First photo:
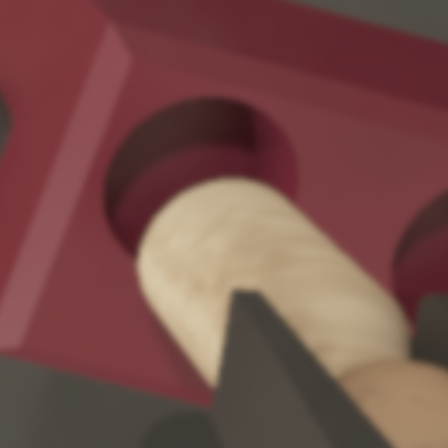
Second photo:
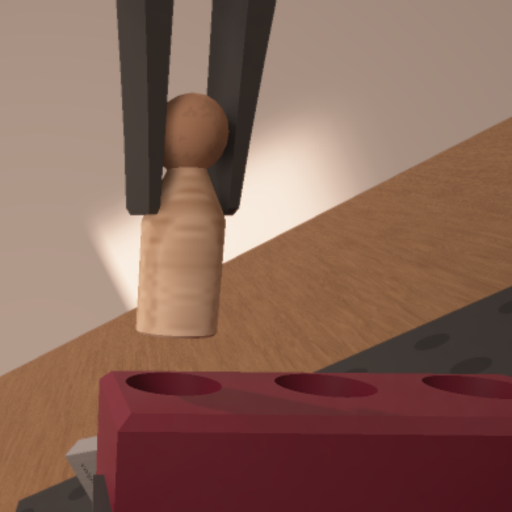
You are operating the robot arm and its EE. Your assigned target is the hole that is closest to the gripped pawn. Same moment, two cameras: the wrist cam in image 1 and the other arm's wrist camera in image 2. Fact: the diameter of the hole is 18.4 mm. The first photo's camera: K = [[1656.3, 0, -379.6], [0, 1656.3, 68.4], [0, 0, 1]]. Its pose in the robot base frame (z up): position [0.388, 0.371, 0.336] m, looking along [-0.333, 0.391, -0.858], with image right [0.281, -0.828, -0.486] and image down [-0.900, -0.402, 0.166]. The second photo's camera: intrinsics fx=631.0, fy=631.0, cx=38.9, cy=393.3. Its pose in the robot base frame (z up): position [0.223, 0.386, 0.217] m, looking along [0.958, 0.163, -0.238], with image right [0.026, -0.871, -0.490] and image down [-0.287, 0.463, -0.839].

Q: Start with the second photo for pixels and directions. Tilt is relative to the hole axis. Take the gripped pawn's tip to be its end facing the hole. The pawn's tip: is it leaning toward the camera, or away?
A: toward
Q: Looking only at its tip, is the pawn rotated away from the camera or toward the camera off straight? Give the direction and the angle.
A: Toward the camera, 2°
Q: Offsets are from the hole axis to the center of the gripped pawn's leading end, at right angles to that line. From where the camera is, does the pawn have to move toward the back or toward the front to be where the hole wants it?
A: back
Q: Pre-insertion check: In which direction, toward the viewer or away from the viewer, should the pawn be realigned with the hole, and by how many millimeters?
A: Away from the viewer, 2.6 mm
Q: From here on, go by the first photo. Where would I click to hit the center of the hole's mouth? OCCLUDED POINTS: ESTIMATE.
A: [200, 188]
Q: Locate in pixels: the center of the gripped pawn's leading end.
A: [221, 256]
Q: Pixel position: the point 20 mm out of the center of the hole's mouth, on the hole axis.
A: [279, 282]
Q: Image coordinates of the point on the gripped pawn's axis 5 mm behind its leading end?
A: [242, 279]
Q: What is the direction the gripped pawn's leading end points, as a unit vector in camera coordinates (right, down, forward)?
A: [-0.01, -0.29, 0.96]
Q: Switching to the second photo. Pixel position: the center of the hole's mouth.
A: [173, 383]
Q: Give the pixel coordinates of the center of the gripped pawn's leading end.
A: [175, 333]
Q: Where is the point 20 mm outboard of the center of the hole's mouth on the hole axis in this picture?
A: [179, 279]
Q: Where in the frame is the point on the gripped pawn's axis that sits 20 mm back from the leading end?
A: [183, 222]
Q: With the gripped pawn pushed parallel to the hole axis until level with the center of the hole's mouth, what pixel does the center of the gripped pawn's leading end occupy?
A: [172, 386]
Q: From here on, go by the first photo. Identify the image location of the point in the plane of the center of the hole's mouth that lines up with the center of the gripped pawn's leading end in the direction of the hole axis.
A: [184, 210]
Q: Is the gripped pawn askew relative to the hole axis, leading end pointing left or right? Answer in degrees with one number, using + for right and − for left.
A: -1
